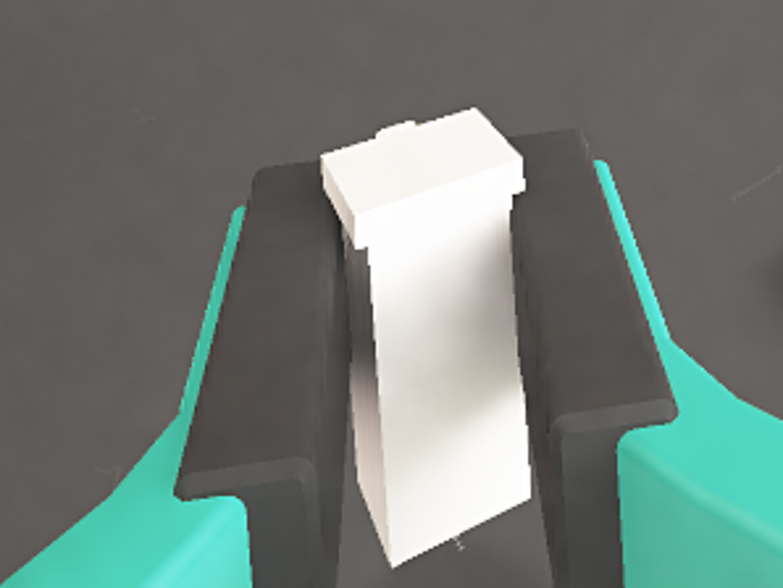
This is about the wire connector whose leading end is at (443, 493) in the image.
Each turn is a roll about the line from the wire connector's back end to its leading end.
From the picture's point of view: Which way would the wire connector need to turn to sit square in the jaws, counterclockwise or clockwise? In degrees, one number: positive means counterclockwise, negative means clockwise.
-19.5
